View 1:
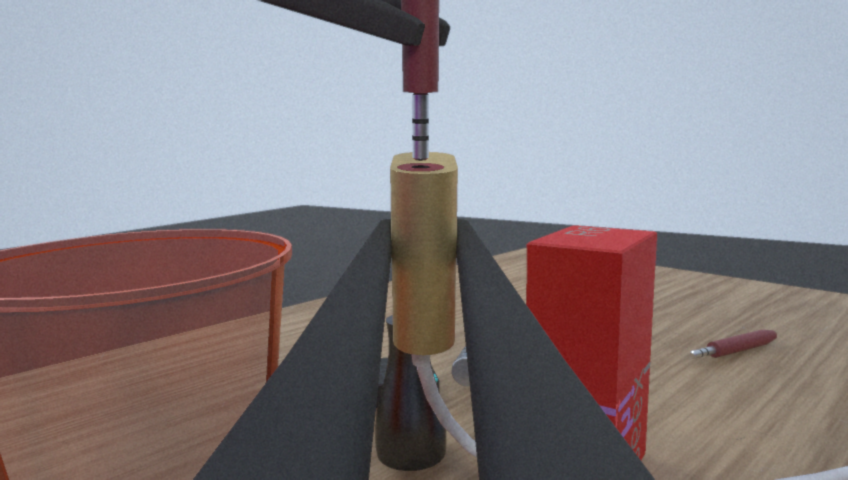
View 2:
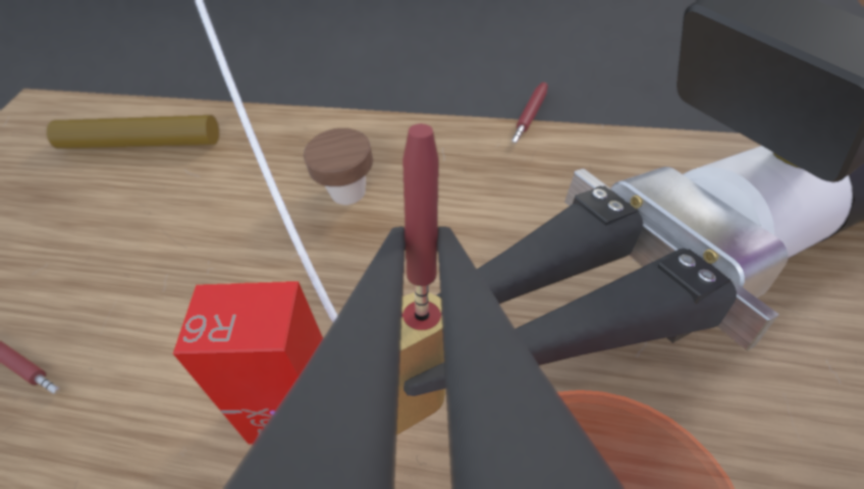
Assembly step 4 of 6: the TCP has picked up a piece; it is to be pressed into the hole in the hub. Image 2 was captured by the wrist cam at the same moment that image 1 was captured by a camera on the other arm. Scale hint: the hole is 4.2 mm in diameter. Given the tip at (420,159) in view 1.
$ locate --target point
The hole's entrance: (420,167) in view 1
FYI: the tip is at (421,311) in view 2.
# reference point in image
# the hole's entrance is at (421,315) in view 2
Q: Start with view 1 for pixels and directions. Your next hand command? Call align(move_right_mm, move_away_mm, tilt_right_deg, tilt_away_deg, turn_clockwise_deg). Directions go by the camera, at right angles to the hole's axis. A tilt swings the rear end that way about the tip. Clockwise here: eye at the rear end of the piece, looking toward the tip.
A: align(0.0, 0.0, 0, 0, 0)
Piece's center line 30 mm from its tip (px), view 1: (420,8)
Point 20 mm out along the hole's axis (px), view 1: (420,69)
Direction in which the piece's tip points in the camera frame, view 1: [0.00, 0.95, 0.30]
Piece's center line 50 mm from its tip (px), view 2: (420,154)
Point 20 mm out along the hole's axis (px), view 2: (421,262)
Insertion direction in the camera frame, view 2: [-0.01, 0.71, 0.71]
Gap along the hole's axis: 1.6 mm
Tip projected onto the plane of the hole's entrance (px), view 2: (421,315)
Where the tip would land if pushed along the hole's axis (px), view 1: (420,167)
